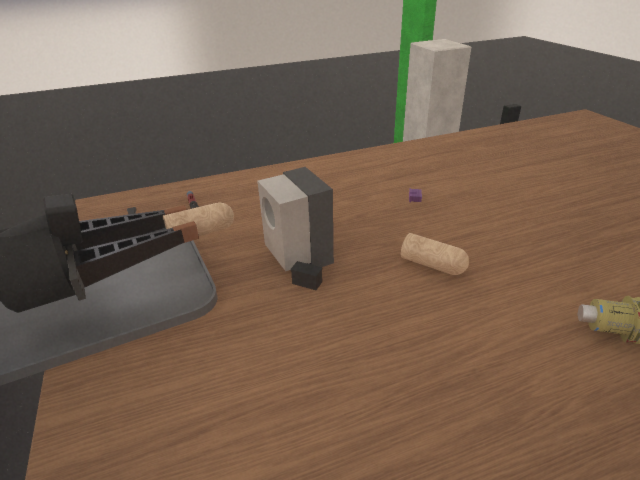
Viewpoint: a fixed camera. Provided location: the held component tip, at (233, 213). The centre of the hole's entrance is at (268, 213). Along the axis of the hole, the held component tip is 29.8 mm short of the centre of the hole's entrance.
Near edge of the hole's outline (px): (272, 212)
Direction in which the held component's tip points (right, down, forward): [0.90, -0.26, 0.35]
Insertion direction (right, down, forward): [0.89, -0.28, 0.37]
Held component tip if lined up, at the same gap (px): (240, 221)
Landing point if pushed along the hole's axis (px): (260, 205)
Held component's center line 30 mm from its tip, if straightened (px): (204, 220)
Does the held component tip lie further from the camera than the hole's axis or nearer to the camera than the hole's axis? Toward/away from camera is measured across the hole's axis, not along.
Further
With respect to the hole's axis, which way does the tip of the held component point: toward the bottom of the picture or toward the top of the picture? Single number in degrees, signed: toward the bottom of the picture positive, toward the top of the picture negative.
1
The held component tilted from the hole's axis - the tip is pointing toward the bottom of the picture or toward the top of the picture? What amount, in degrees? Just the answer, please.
Down, 1°
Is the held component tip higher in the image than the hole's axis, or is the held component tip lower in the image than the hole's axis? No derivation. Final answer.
Higher
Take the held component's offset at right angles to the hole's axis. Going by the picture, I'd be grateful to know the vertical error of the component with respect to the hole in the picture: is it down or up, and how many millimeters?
Up, 10 mm
